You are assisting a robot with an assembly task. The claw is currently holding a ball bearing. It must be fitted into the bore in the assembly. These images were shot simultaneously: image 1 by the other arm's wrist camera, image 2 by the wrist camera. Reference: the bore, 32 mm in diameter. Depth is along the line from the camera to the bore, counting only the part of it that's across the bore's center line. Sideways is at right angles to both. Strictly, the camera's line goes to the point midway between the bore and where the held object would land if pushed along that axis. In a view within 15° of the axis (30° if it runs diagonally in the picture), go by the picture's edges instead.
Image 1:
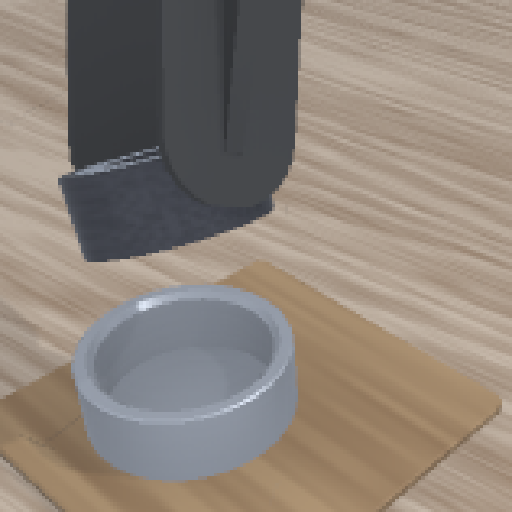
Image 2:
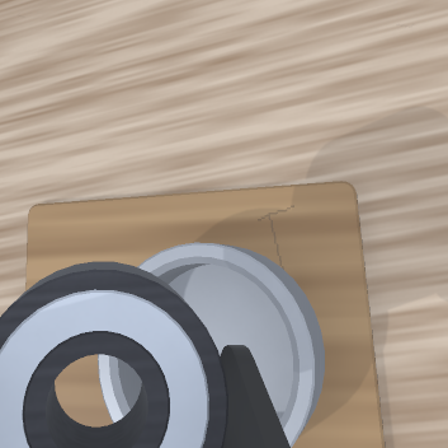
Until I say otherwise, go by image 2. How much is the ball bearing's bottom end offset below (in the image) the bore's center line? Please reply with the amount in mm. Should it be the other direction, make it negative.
-2.7

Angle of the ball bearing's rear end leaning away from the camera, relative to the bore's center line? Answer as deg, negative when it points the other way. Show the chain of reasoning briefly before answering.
Leading end at [98, 379]
10 mm back along its center line: [97, 400]
If it were straight, that would be at [63, 392]
The difference has a component of 27.3 px toward the camera
At about 7.54 px/mm, that's 27.3 / 7.54 = 3.6 mm
Its rear end leans asin(3.6 / 10) = 21° that way, so its leading end points away from the camera
Answer: -21

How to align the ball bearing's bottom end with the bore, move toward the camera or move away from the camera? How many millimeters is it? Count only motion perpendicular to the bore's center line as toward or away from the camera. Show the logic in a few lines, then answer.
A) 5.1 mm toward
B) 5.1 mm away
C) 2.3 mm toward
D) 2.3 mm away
Image 2: leading end at [98, 379], bore at [199, 359]
Image 1: leading end at [181, 231], bore at [184, 346]
Let g be the gap along the axis, d the offset away from image 2's camera, and s the offset downward in image 2
s ≈ -2.7 mm
In image 2 it looks 13.7 mm out along the axis: 0.32 g + 0.95 d + 0.03 s = 13.7
In image 1 it looks 18.6 mm out along the axis: 0.78 g - 0.39 d + 0.49 s = 18.6
Solving: g = 28.1 mm, d = 5.1 mm
Answer: A

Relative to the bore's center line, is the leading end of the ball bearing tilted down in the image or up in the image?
Up
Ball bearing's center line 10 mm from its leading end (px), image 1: [163, 171]
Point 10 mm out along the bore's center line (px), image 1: [177, 302]
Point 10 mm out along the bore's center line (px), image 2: [181, 368]
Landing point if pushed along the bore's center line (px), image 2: [168, 354]
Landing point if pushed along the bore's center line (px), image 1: [201, 362]

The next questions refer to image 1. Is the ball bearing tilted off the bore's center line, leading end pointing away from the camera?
No

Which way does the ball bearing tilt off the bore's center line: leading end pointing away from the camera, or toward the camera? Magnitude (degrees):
Toward, 24 deg
